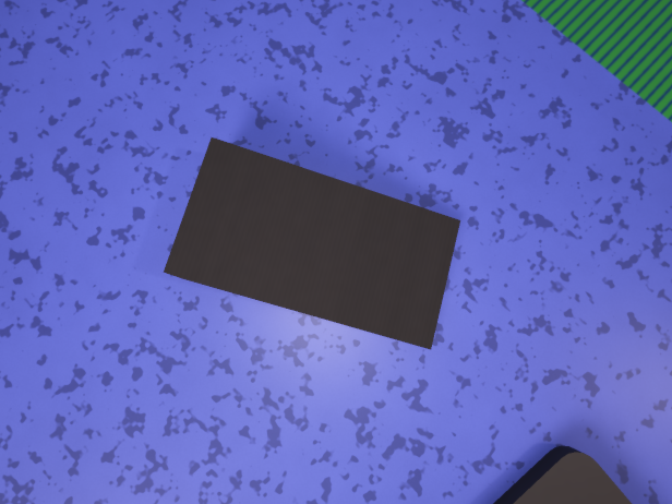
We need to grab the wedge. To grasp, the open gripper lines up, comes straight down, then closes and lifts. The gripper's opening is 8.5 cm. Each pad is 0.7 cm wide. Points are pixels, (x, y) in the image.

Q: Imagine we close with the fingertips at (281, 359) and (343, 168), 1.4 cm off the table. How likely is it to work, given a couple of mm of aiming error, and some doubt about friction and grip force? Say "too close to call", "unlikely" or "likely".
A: too close to call
